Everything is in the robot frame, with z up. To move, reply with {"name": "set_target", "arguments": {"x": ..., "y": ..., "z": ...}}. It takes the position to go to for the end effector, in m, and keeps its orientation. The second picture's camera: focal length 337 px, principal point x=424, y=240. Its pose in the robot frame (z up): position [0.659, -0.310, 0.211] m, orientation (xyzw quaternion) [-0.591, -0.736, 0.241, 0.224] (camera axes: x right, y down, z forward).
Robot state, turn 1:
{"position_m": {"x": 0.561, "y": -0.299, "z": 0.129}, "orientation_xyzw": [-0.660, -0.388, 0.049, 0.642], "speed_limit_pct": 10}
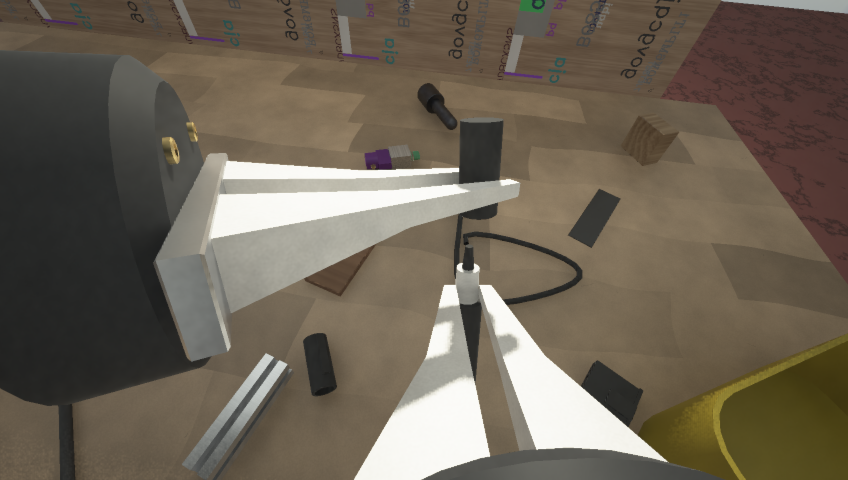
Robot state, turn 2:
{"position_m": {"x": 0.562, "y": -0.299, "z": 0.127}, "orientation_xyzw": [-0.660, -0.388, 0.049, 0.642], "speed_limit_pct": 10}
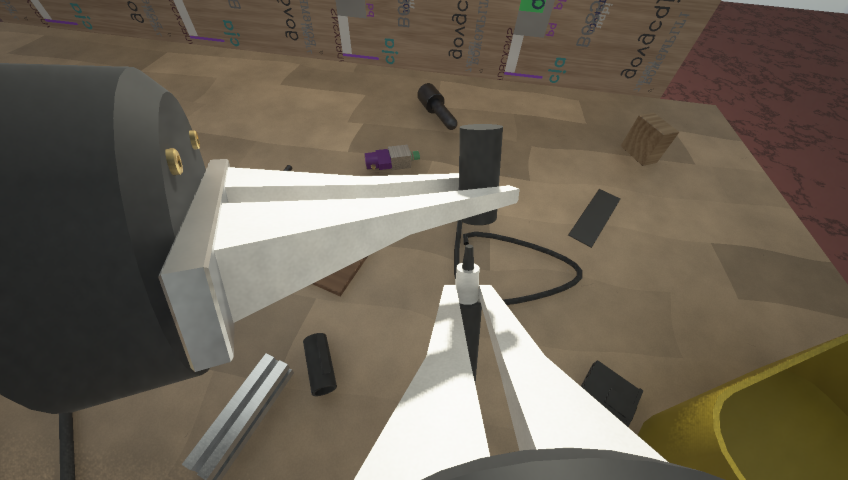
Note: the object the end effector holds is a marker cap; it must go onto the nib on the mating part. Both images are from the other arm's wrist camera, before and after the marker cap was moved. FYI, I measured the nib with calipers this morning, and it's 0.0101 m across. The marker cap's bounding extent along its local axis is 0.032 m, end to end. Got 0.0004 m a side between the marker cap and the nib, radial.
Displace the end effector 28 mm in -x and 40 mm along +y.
{"name": "set_target", "arguments": {"x": 0.534, "y": -0.259, "z": 0.127}}
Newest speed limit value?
10%
